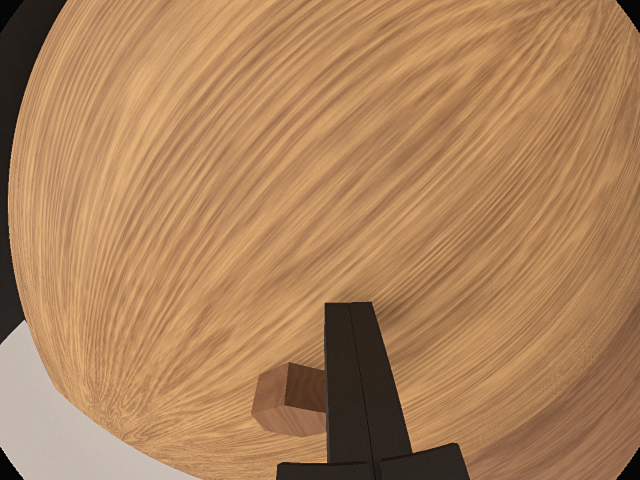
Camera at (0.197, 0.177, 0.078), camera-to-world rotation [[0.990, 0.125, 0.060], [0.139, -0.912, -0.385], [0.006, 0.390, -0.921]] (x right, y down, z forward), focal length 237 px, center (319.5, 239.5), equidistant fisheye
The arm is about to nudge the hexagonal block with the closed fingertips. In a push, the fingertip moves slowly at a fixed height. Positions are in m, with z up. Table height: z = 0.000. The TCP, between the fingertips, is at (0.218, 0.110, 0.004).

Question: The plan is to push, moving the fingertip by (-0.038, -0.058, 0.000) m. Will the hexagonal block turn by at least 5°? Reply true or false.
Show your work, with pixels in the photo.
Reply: The push goes from (346, 321) to (259, 383).
In the photo, it goes mostly left.
The center of mass is at (296, 403). Projected to the push's height, it's at (297, 390).
The push's line passes above the center of mass.
Pushing left, above the center of mass, turns it counterclockwise.
Answer: true
